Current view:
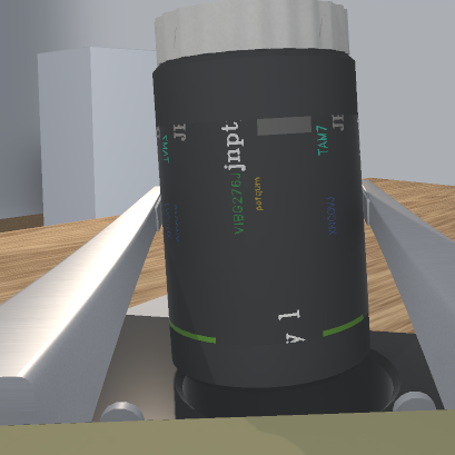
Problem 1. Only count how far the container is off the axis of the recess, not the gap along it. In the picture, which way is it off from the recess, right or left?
left

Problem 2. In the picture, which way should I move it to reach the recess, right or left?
right

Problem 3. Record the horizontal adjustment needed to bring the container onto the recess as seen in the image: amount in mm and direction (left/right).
4 mm right

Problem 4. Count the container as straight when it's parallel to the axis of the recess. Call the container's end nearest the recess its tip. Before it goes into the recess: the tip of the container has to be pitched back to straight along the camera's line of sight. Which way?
Away from the lens

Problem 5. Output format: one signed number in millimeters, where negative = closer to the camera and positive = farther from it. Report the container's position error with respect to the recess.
5

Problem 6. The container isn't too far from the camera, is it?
Yes, it is.

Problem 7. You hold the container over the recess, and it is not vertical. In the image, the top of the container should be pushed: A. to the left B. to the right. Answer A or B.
B
